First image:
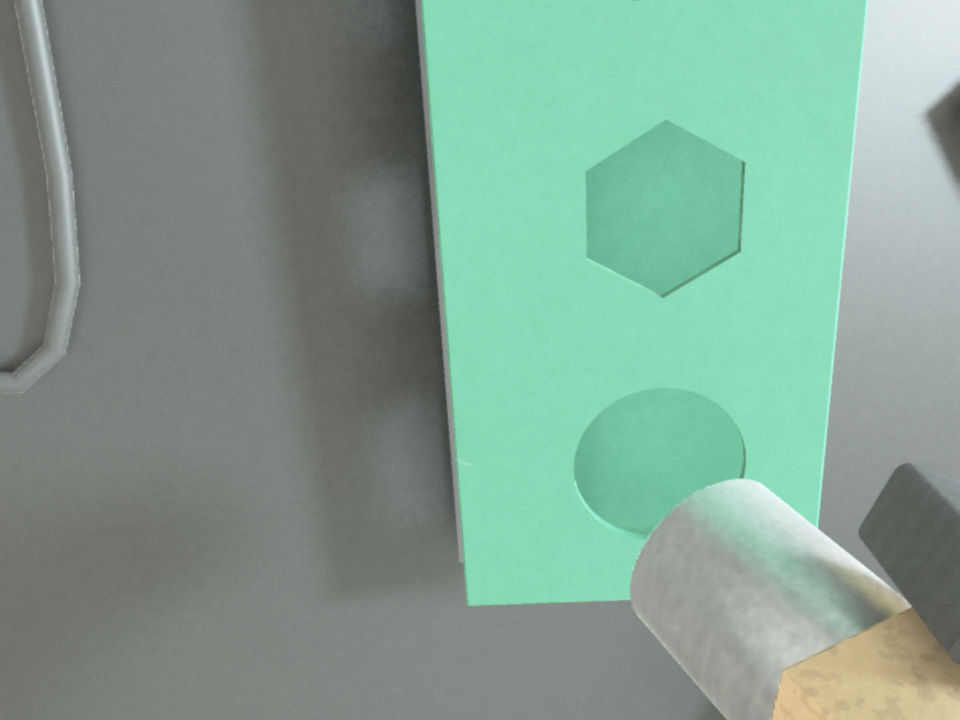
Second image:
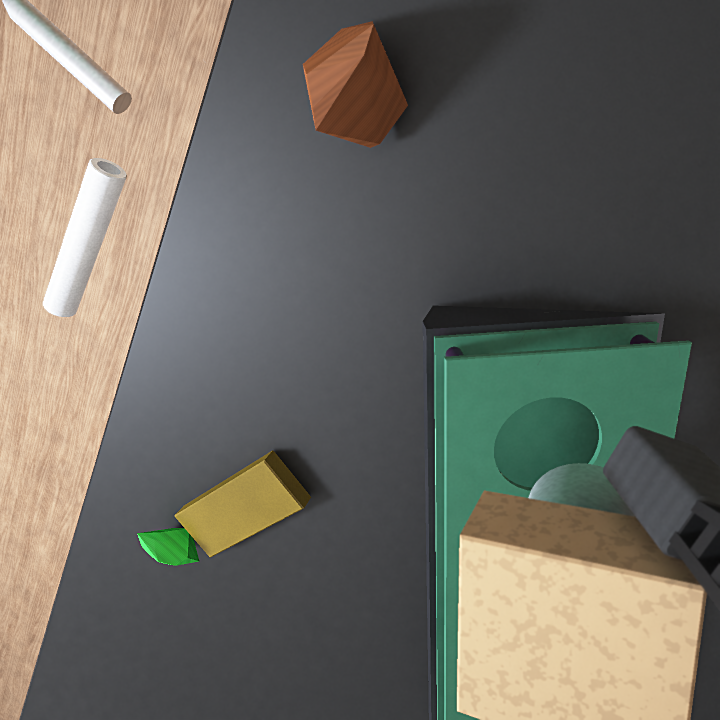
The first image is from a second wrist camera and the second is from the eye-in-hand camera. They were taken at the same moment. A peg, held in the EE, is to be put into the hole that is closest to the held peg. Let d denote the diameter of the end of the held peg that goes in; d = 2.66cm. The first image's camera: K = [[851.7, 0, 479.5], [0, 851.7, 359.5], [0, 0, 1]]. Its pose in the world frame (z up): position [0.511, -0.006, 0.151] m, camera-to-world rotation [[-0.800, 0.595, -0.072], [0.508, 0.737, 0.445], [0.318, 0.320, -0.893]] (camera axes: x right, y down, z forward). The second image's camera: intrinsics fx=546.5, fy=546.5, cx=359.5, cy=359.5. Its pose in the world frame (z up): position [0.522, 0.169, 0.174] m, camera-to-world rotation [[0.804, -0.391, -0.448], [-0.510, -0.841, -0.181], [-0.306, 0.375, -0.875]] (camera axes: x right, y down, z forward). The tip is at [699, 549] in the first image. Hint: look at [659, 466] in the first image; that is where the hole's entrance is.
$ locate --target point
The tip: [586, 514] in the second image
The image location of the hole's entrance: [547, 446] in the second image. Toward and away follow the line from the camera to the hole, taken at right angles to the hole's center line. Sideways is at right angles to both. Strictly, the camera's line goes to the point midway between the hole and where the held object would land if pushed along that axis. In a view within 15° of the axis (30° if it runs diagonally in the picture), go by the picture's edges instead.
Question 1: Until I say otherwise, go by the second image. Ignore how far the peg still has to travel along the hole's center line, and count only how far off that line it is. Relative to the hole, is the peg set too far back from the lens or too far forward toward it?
Too far back from the lens, 0.7 mm.

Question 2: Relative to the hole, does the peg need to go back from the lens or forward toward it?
Forward toward the lens, 0.7 mm.

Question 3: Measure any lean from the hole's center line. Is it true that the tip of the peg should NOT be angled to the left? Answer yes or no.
no

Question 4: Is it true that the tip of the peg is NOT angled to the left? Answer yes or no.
yes

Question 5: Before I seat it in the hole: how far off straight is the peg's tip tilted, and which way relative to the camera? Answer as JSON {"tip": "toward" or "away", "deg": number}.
{"tip": "away", "deg": 23}

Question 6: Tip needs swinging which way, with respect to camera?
Toward the camera.

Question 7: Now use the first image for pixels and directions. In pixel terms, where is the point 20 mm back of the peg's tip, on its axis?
[798, 644]

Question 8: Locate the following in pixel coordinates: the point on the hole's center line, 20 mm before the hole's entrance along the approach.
[681, 526]

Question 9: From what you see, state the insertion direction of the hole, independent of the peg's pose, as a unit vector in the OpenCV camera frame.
[0.02, -0.36, 0.93]

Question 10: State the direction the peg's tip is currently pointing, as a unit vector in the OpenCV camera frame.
[-0.44, -0.44, 0.78]

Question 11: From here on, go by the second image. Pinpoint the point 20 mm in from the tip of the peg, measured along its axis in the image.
[579, 558]

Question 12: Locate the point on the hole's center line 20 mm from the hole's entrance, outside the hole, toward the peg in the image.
[575, 487]

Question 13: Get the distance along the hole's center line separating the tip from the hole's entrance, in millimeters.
28.5

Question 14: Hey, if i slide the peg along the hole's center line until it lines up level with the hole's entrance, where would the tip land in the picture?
[544, 450]

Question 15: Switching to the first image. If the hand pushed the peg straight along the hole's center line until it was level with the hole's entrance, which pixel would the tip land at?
[664, 459]

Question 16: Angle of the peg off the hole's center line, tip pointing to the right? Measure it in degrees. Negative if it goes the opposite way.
-22

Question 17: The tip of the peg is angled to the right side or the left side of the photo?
It is angled to the left side.
